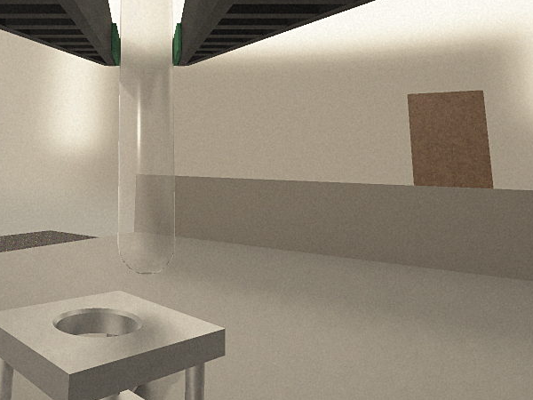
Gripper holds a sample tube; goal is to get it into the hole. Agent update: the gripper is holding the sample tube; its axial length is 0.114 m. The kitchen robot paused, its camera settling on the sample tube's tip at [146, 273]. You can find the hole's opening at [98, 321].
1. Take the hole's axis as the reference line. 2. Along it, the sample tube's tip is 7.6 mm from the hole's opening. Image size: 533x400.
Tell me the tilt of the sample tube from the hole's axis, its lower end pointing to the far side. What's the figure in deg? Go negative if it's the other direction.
2
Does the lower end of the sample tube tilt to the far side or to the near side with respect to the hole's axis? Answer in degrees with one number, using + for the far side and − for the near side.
2
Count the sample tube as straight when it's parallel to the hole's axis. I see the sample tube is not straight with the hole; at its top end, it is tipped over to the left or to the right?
It is tipped to the left.
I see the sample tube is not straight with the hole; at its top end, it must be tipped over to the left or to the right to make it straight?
It must be tipped to the right.
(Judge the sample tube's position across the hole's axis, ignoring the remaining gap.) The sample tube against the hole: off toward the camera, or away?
away
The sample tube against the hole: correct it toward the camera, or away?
toward the camera
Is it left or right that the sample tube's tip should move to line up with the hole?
left
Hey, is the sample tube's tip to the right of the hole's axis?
yes
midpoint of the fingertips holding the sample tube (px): [146, 53]
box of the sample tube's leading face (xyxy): [140, 272, 152, 275]
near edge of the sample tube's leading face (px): [146, 275]
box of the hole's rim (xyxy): [56, 309, 139, 335]
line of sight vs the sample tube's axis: 77 degrees
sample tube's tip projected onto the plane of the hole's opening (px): [145, 298]
